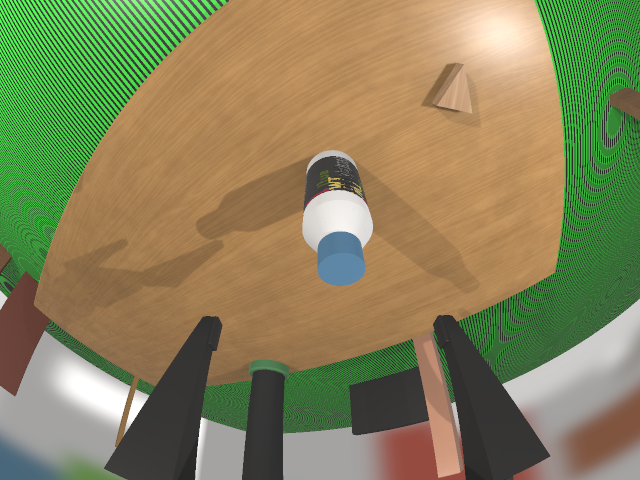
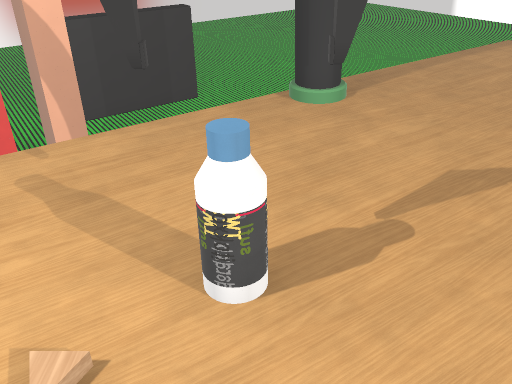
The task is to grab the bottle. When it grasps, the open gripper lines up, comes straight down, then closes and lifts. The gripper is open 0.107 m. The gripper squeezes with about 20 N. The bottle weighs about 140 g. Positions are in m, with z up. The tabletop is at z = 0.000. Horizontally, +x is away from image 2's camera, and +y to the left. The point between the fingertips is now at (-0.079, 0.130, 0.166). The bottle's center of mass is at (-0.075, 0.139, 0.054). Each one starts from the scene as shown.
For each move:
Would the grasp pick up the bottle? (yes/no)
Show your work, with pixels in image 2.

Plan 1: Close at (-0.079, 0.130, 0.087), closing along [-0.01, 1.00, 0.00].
Open fingertips: (162, 185) and (322, 181)
Their height above the table: 0.087 m
Way in: clear.
The fingers overlap it by 0.040 m from their tips.
Width at the pads: 0.048 m
Once gripped, the pads press on it head-on.
Weight: about 140 g
Center of mass: (232, 221), 0.003 m horizontally from the middle of where it's gripped
The pads can hold that.
Answer: yes

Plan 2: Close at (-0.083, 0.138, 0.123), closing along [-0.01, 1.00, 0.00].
Open fingertips: (142, 137) and (313, 133)
Their height above the table: 0.123 m
Way in: clear.
The fingers overlap it by 0.004 m from their tips.
Width at the pads: 0.026 m
Once gripped, the pads press on it about 15° from head-on.
Weight: about 140 g
Center of mass: (232, 221), 0.007 m horizontally from the middle of where it's gripped
The pads can hold that.
Answer: yes

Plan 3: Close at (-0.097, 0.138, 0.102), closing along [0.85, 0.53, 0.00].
Open fingertips: (191, 146) and (276, 212)
Their height above the table: 0.102 m
Way in: clear.
The fingers overlap it by 0.025 m from their tips.
They meet a corner or a slope.
That's too steep for friction to hold.
Answer: no
